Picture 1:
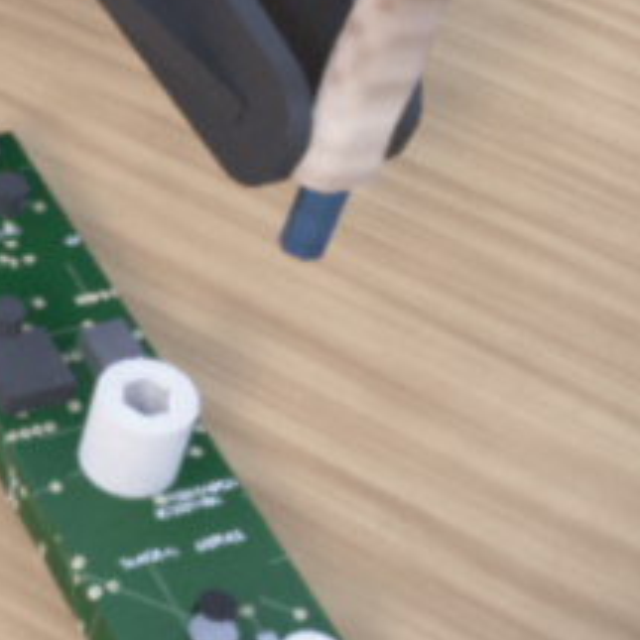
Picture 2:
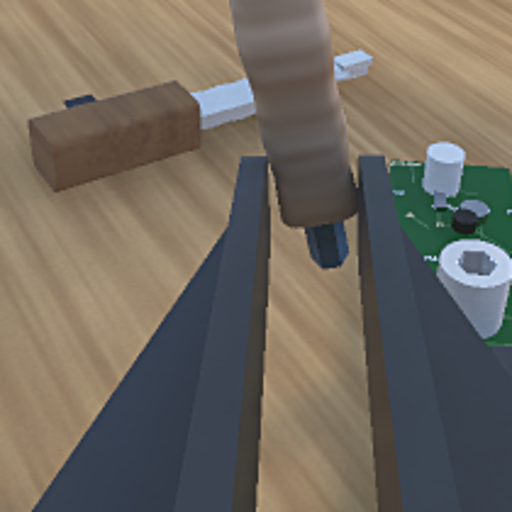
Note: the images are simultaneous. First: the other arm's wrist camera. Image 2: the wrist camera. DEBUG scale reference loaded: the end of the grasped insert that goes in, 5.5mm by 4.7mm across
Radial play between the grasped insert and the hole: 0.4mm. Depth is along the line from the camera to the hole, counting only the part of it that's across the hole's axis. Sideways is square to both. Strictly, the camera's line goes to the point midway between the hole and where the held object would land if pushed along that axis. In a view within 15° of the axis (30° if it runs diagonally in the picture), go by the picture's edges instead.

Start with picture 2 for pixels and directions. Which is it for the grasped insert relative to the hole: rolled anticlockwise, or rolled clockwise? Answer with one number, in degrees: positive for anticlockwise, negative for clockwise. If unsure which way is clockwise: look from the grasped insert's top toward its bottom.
8
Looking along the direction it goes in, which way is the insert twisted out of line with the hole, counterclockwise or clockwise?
It's twisted 8° counterclockwise out of line.
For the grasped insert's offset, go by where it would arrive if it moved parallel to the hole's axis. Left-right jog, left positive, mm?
-21.2 mm
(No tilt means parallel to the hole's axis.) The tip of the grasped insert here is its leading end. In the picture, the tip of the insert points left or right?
right
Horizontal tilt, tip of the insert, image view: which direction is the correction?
Left
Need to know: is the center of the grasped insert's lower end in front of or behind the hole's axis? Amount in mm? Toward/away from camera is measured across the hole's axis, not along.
12.5 mm in front
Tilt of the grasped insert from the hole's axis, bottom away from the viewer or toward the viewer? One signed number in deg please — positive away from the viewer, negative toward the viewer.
11
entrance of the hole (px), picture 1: (147, 396)
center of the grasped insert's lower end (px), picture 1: (299, 250)
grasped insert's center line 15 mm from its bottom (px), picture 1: (347, 133)
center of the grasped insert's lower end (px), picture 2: (330, 256)
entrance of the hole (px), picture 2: (476, 262)
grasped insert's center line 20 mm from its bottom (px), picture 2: (308, 151)
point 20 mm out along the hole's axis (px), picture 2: (497, 153)
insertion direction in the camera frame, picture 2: [-0.06, 0.82, 0.57]
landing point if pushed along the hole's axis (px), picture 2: (327, 295)
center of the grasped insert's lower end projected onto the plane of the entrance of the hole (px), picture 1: (282, 295)
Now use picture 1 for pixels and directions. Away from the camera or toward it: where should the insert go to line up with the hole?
Toward it
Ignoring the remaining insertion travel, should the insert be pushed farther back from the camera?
No.
